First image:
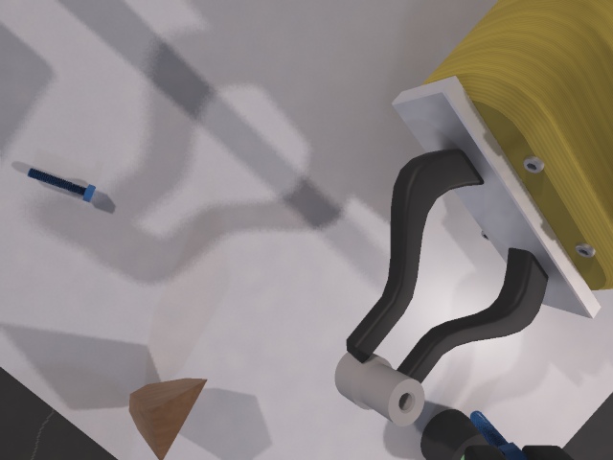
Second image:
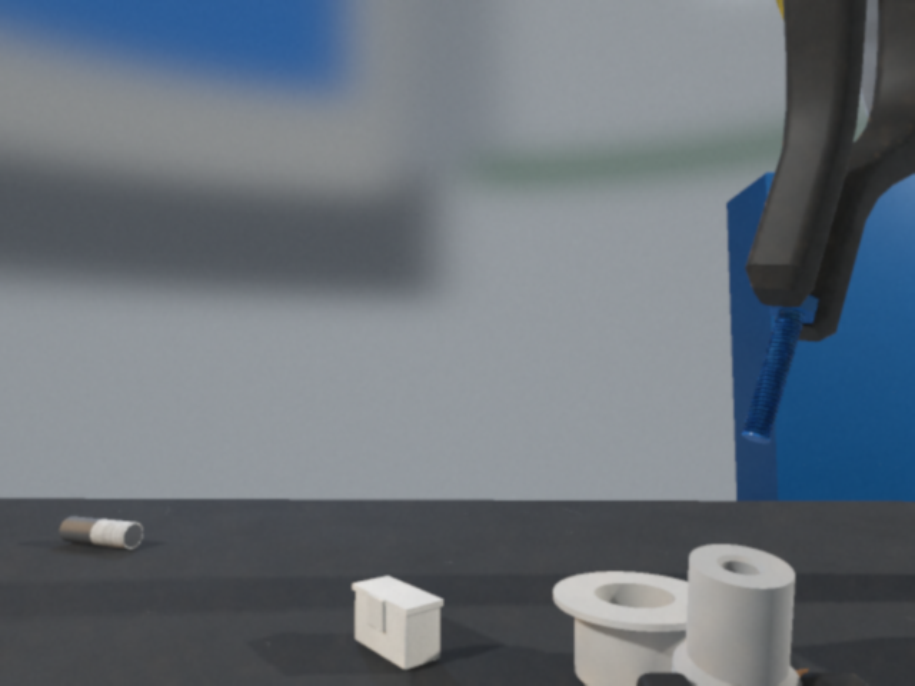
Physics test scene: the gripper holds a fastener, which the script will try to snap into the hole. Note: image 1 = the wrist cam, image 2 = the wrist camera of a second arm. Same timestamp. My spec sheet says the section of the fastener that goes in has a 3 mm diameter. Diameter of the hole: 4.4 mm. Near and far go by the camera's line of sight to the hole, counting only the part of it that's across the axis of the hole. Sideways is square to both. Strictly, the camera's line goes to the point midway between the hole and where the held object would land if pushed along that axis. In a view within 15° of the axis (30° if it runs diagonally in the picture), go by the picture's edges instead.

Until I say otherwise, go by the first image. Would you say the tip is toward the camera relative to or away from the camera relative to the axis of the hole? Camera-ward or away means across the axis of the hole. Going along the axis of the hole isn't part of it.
Away

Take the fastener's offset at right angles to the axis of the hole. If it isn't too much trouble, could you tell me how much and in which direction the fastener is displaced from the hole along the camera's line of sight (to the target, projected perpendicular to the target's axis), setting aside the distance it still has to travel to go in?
2 mm away from the camera

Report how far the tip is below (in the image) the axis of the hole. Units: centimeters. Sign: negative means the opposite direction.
-0.5

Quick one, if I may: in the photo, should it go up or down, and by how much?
Down, 5 mm

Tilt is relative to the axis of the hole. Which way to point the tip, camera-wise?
Toward the camera.
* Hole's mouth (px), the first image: (407, 402)
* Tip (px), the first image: (476, 417)
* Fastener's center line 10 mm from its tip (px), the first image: (495, 440)
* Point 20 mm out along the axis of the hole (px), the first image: (472, 440)
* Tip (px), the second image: (755, 438)
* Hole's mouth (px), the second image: (740, 564)
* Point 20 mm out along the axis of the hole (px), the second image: (748, 405)
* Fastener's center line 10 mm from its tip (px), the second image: (778, 358)
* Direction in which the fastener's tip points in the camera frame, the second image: [-0.37, 0.90, -0.22]
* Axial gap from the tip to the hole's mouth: 1.7 cm
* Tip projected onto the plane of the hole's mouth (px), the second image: (747, 584)
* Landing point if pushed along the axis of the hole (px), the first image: (420, 388)
